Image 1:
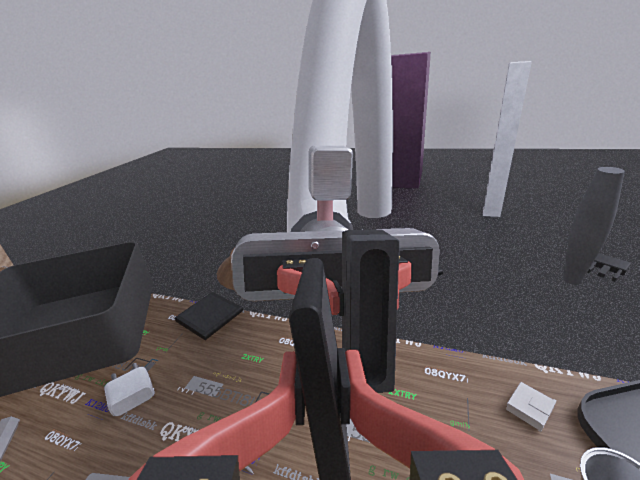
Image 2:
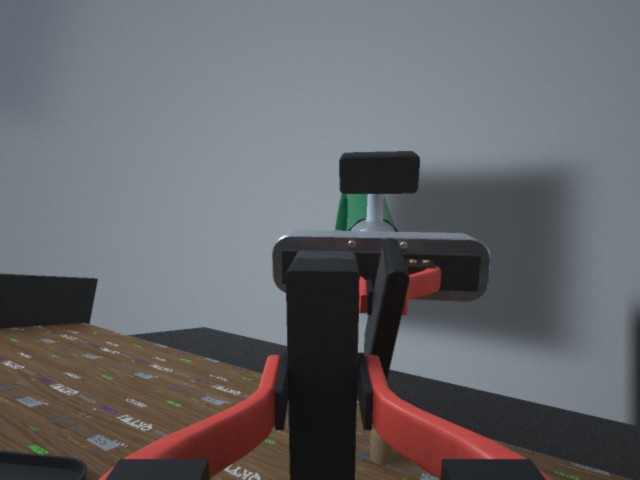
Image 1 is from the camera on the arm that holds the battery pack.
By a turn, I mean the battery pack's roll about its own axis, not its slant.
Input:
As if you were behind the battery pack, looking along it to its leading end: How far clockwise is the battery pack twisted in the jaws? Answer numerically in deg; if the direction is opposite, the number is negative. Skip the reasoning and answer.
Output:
-9
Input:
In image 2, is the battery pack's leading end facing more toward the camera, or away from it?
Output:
Toward
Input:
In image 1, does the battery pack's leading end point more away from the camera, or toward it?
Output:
Away
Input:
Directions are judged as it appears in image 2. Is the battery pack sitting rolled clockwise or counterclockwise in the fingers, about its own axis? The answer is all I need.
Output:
Clockwise
